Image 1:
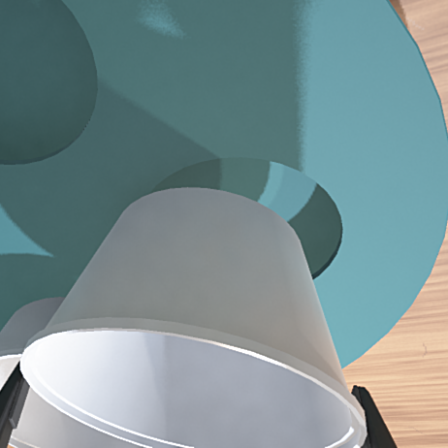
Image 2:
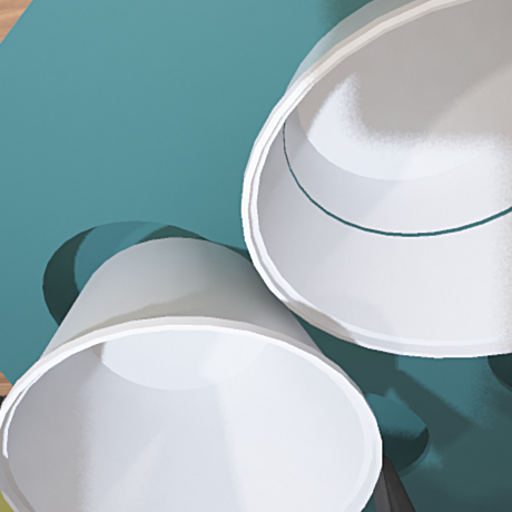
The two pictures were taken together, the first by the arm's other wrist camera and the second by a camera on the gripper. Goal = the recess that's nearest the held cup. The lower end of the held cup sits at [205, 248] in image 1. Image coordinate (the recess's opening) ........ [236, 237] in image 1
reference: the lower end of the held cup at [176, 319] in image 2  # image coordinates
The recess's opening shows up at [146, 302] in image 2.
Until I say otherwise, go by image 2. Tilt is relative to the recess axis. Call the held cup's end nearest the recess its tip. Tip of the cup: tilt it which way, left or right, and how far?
5° to the right

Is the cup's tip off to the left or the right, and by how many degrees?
The left, 5°

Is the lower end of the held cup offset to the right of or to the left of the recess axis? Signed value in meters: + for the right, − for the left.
0.008

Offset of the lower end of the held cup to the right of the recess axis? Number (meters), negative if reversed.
0.008

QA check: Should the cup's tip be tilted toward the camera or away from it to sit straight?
The tip should be tilted 8° toward the camera.
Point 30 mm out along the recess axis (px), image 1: [238, 332]
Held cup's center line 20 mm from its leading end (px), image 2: [179, 381]
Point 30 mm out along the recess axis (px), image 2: [130, 406]
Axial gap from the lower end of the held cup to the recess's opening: 0.004 m
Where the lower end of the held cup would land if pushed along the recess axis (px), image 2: [177, 306]
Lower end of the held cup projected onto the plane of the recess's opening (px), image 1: [206, 236]

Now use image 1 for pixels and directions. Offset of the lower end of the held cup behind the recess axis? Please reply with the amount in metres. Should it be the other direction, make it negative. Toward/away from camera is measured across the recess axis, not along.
0.000

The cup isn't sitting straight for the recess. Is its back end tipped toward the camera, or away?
Away

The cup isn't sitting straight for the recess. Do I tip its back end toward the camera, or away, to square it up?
Toward
